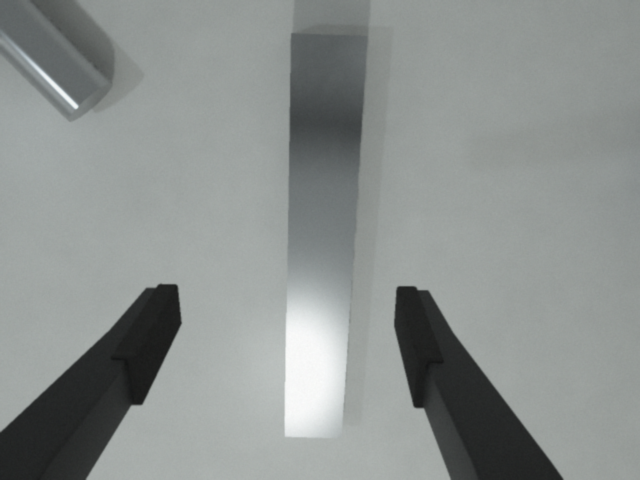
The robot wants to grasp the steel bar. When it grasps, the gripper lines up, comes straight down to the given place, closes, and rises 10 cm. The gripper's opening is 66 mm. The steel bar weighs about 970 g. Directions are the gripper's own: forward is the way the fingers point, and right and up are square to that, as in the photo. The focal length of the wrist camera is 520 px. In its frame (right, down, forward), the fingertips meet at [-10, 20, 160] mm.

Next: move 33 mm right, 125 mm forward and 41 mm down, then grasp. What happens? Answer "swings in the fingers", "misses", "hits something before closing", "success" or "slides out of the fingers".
hits something before closing

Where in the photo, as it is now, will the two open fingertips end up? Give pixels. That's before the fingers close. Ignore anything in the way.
[303, 261] and [421, 262]

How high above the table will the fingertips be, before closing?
5 mm

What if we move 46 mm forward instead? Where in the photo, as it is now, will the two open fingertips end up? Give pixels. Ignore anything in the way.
[210, 247] and [379, 249]

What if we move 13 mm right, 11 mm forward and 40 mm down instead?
[236, 388] and [421, 390]
